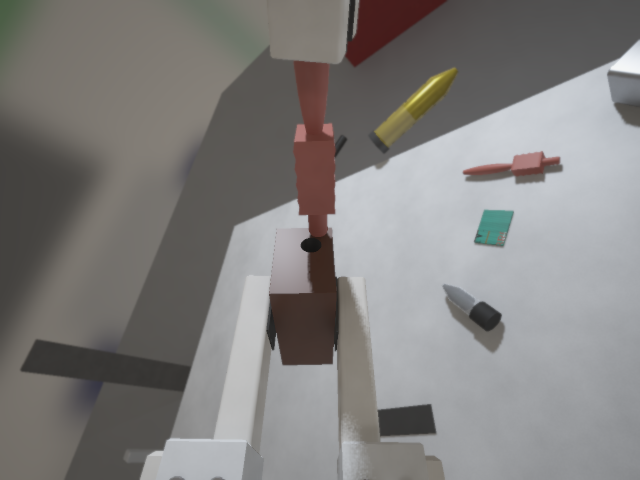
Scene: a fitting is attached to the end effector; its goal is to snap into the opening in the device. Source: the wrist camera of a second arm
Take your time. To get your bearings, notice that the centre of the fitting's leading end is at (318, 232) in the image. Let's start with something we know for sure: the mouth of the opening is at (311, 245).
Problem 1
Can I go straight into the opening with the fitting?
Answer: No. Tilt the fitting's back end 8° toward the viewer, pivoting on its tip. Shift the fitting 2.4 mm to the left and 5.3 mm toward the viewer. Then slide it straight in.
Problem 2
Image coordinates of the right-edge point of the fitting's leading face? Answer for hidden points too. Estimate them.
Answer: (326, 232)
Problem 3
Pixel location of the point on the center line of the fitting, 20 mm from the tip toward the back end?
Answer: (316, 175)
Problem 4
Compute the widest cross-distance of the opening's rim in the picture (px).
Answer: 21
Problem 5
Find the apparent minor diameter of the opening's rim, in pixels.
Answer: 15
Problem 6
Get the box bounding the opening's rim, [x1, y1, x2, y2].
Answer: [300, 237, 321, 252]
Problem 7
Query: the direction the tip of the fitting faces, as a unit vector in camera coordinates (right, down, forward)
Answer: [0.03, 0.81, 0.59]
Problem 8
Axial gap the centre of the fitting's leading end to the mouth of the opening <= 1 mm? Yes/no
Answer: yes
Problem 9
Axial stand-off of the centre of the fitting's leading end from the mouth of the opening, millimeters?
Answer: 0.5 mm
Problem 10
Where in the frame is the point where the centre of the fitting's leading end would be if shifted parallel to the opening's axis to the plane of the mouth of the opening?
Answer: (318, 233)
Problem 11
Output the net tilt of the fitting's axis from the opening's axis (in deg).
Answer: 8
